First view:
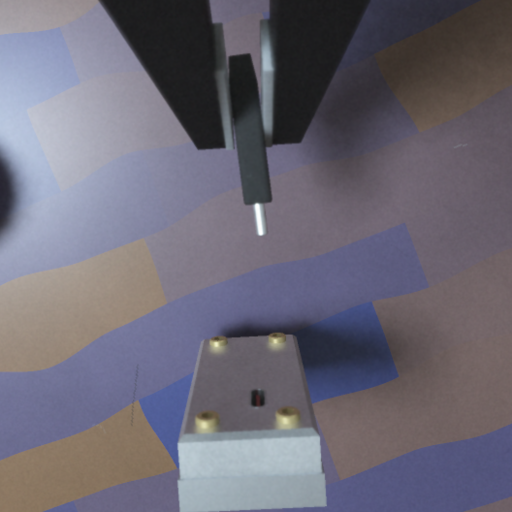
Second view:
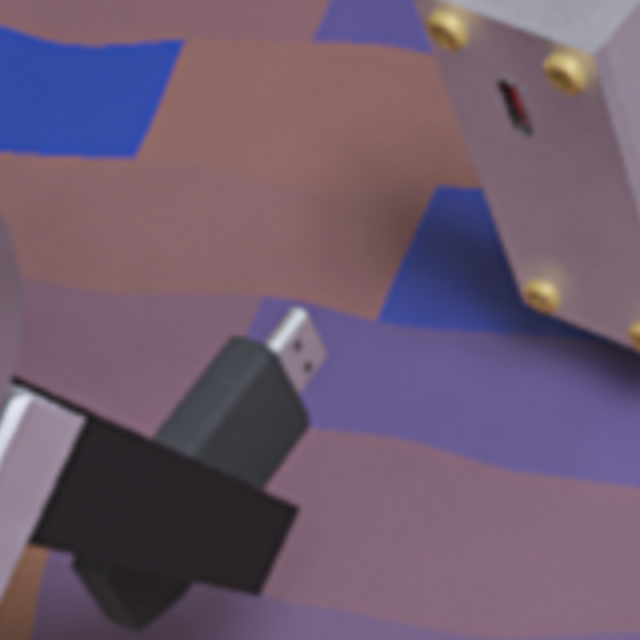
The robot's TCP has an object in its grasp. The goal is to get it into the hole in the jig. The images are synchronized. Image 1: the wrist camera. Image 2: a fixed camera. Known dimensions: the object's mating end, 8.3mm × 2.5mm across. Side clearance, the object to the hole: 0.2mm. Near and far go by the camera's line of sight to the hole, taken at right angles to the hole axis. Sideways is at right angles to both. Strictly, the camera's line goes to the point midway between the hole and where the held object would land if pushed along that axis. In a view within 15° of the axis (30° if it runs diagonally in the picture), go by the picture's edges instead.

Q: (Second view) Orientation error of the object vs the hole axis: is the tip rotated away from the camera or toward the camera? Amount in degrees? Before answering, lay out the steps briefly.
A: If it were straight, the object would be seen about 68° from end-on
It's seen about 66° from end-on
Its tail end leans 68 - 66 = 2° toward the camera, so its tip points away from the camera
Answer: away, 2°
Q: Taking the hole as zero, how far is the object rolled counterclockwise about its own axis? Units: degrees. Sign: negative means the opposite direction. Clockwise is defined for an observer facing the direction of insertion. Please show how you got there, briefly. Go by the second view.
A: Across its tip, its midline runs from (300, 327) to (319, 334)
Matched to the hole, that would run from (300, 327) to (319, 334)
So it's rolled about 0°
Answer: 0
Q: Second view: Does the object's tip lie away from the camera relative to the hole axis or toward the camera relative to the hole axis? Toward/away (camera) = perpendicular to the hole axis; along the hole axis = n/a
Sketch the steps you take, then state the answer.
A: The second view: tip at (310, 331), hole at (515, 107)
The first view: tip at (262, 232), hole at (257, 398)
Let g be the gap along the axis, d the offset away from the second view's camera, and s the offset to the right in the second view
s ≈ -1.3 mm
In the second view it looks 32.9 mm out along the axis: 0.88 g + 0.48 d = 32.9
In the first view it looks 3.3 mm across the axis (right is positive): 0.63 d - 0.78 s = 3.3
Solving: g = 35.4 mm, d = 3.6 mm
Answer: away
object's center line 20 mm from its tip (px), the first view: (250, 140)
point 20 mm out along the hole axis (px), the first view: (251, 306)
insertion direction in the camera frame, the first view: [0.07, 1.00, 0.07]
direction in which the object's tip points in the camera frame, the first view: [0.13, 0.99, 0.07]
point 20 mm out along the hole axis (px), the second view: (412, 229)
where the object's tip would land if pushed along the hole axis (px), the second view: (496, 112)
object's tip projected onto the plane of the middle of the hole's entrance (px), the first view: (272, 393)
